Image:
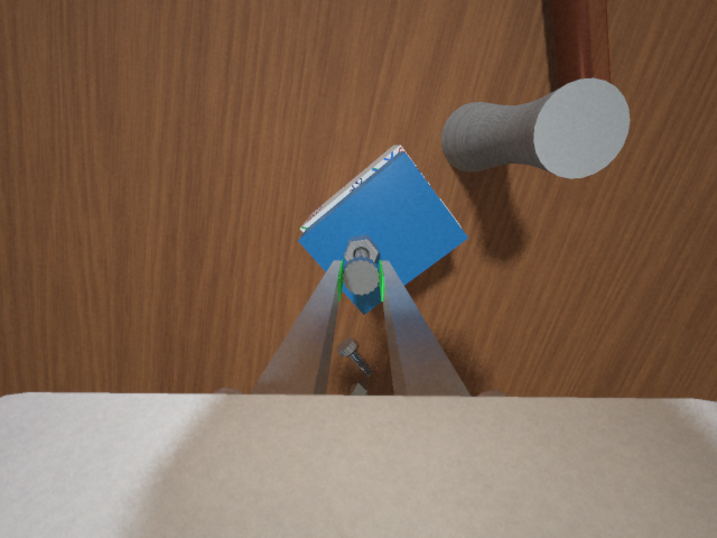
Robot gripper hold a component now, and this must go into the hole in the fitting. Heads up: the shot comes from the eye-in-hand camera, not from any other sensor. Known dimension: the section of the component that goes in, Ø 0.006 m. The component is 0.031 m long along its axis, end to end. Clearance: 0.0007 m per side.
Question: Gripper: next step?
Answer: It's lined up and straight, so push it straight in.
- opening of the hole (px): (361, 255)
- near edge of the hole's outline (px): (361, 247)
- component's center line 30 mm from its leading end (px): (361, 277)
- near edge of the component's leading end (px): (361, 249)
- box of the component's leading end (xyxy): [355, 249, 367, 261]
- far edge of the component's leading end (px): (361, 261)
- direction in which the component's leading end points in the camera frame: [0.01, -0.31, 0.95]
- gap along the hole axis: 1 mm
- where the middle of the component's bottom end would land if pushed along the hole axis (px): (361, 254)
